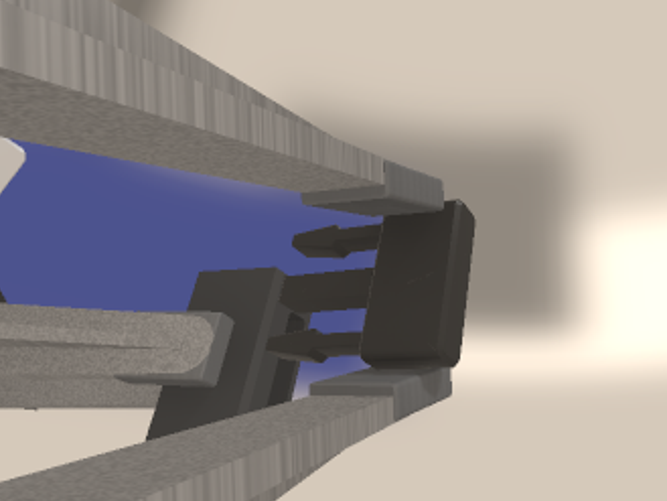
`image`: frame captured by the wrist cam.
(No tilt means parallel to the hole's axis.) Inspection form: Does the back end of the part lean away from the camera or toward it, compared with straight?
The back end leans 3° toward the camera.
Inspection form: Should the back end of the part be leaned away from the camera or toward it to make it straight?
The back end should be leaned 3° away from the camera.
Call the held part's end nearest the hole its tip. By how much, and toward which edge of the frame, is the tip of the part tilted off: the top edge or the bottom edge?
2° toward the bottom edge
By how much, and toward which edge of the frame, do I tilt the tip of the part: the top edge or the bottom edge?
2° toward the top edge
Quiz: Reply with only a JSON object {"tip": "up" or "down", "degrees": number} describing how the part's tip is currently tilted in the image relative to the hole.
{"tip": "down", "degrees": 2}
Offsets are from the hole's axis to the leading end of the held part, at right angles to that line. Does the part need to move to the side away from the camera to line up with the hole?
Yes
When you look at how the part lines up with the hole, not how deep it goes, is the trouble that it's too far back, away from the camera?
No
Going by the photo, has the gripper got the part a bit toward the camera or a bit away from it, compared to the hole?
A bit toward the camera, 22 mm.
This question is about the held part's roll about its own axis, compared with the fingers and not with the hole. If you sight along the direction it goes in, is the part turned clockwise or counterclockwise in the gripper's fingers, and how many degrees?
Clockwise, 25 degrees
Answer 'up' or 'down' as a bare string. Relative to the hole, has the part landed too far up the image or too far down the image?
up
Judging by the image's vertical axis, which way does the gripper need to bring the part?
Down
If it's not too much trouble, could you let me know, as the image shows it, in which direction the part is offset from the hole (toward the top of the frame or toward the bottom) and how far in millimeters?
Toward the top of the frame, 20 mm
